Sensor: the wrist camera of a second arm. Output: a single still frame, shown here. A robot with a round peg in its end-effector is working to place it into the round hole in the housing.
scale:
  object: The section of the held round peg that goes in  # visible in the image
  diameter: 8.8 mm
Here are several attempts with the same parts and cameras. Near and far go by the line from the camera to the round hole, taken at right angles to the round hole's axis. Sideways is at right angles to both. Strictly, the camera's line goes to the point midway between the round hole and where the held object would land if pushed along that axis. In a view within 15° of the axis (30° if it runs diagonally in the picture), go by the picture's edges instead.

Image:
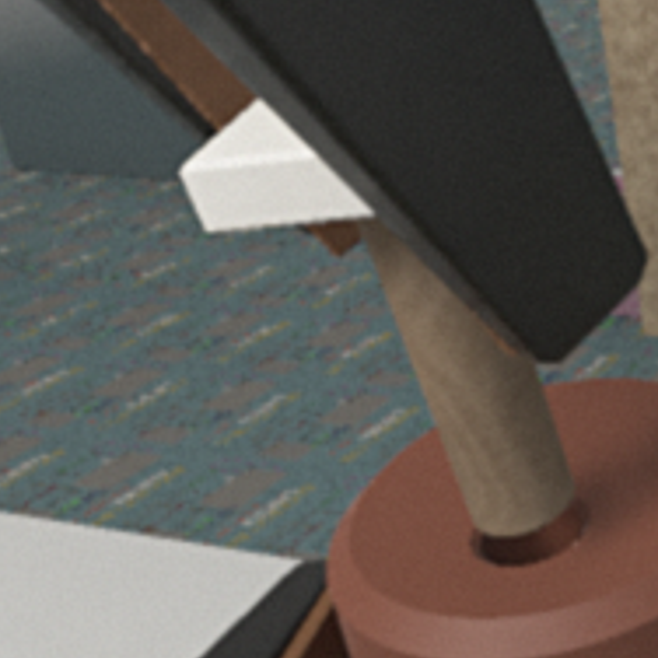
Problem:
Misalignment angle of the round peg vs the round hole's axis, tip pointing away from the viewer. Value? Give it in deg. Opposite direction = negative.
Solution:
+2
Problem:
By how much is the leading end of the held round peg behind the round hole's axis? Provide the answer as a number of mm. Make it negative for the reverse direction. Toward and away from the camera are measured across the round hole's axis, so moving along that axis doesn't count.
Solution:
-3
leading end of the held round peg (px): (527, 508)
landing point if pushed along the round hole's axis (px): (536, 548)
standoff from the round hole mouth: 4 mm

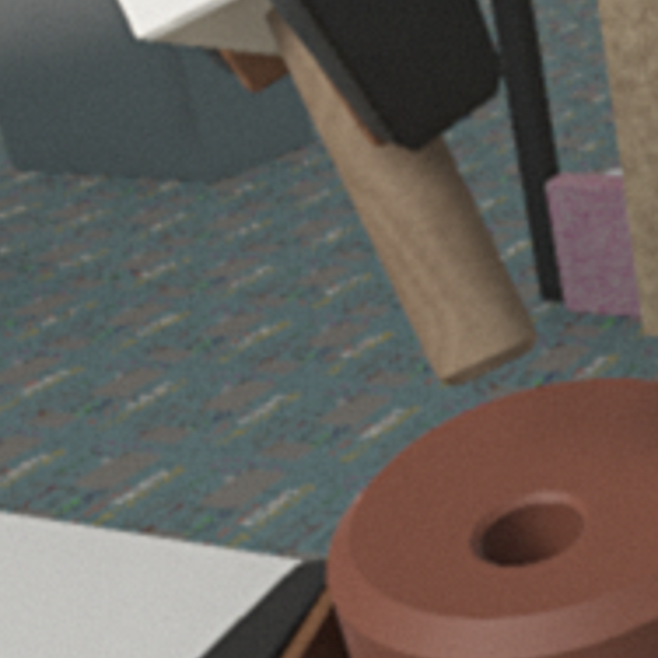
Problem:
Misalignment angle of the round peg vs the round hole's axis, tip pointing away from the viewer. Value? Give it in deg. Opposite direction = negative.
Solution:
-30
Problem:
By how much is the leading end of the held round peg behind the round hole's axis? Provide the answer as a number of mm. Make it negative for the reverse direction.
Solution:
0
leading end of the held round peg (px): (494, 369)
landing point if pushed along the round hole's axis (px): (531, 527)
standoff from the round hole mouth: 17 mm

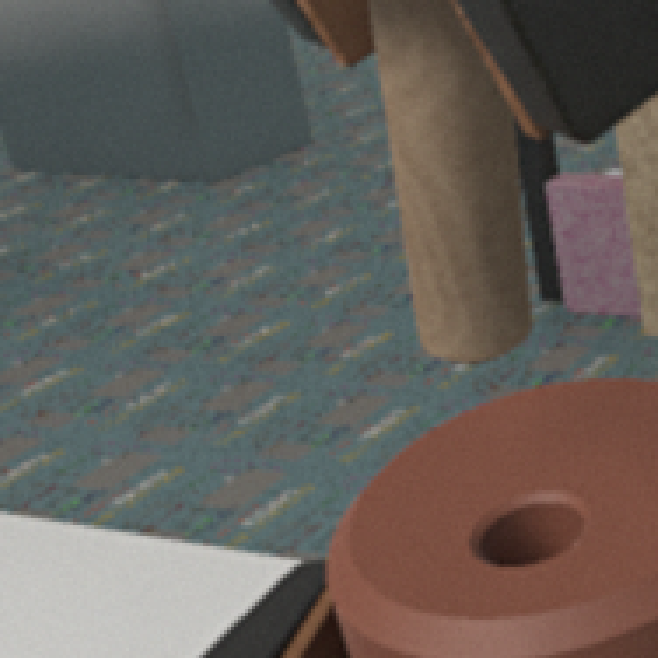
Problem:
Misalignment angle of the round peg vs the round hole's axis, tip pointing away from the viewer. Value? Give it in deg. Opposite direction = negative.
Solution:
+8
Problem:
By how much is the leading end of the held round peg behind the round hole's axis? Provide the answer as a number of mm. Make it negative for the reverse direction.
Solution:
-2
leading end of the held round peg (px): (478, 338)
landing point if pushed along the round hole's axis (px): (525, 543)
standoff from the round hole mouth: 22 mm

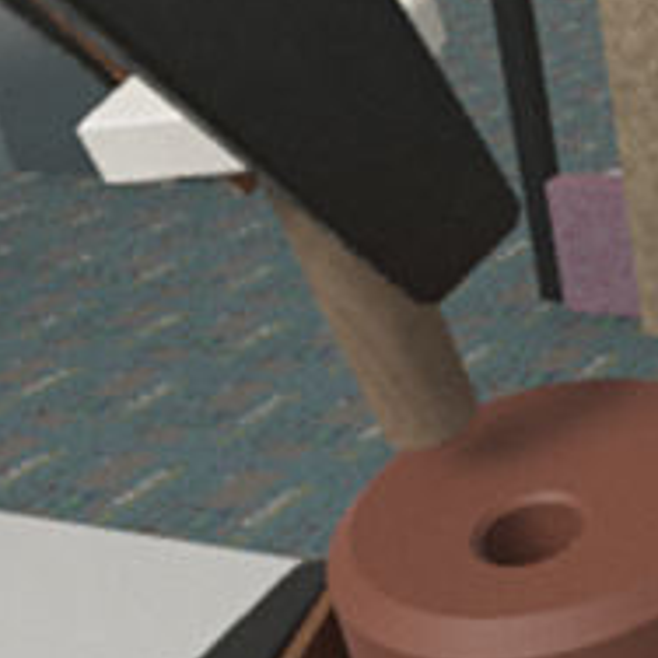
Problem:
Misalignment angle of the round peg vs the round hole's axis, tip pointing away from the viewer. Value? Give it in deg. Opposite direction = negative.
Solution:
+7
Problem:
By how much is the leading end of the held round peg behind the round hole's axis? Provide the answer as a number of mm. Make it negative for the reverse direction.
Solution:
+12
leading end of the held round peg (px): (435, 424)
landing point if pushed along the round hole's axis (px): (448, 476)
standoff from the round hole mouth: 6 mm

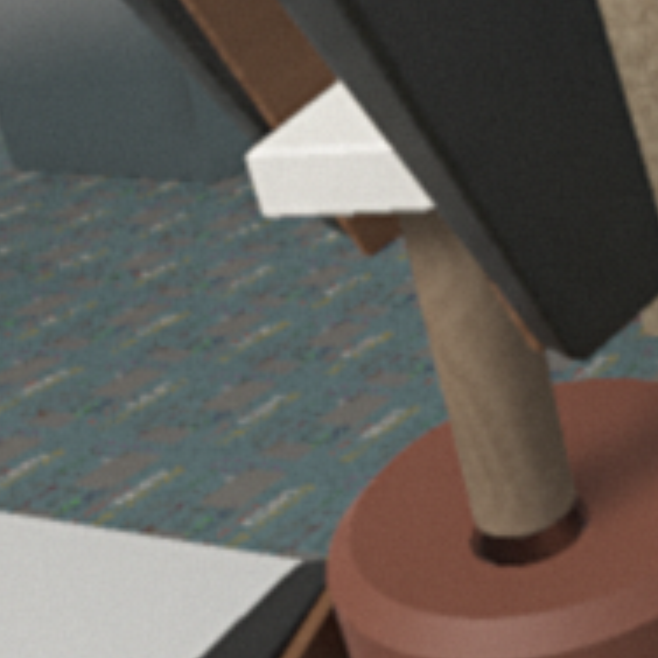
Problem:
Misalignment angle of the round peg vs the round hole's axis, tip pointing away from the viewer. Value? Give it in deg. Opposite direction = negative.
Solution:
0
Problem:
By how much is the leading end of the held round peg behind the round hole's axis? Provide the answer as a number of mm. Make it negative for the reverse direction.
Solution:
0
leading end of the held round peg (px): (527, 513)
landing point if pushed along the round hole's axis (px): (530, 527)
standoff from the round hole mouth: 2 mm

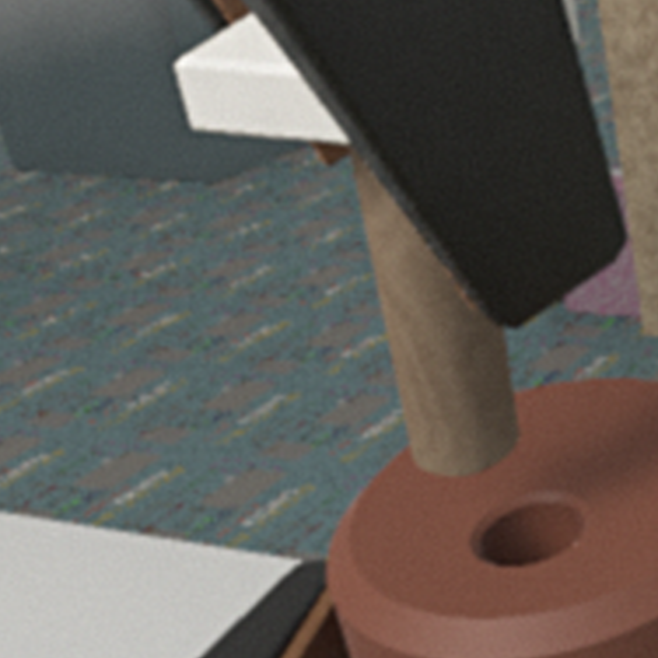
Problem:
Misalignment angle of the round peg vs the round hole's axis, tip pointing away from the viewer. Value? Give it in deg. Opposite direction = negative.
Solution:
+7
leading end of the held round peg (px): (467, 449)
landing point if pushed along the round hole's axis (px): (490, 539)
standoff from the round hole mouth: 10 mm

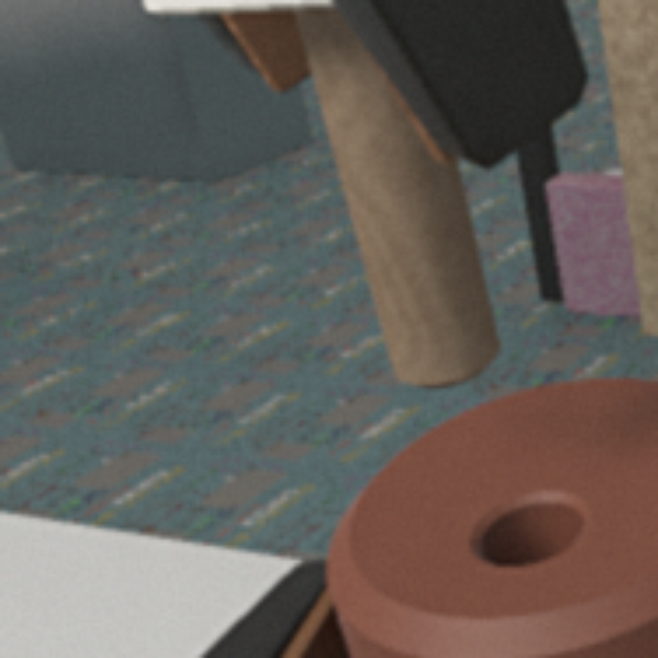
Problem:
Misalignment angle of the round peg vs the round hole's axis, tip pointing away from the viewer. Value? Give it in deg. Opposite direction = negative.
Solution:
0
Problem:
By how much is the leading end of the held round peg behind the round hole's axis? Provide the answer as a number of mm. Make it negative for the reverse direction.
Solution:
+3
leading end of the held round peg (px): (450, 367)
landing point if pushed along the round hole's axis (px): (488, 520)
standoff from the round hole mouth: 17 mm

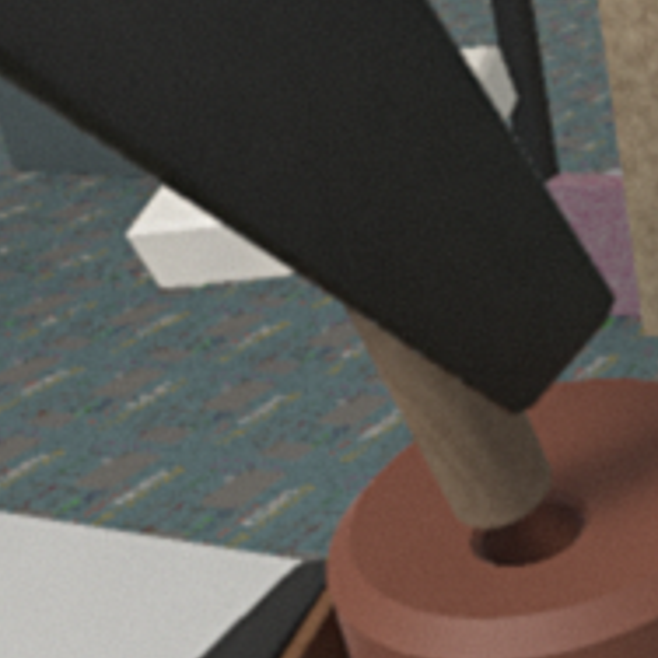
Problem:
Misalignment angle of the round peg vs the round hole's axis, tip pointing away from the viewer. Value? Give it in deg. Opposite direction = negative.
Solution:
+11
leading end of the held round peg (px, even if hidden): (506, 494)
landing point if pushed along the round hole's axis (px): (514, 531)
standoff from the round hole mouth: 4 mm
